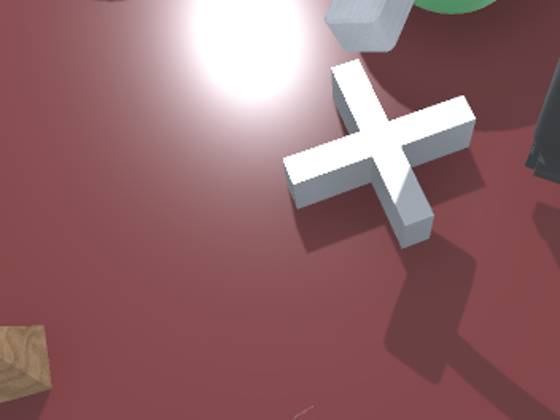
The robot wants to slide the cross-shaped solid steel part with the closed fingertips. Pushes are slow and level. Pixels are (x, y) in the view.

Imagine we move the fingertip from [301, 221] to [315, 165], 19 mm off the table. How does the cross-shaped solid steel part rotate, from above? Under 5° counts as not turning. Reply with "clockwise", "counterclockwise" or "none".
clockwise
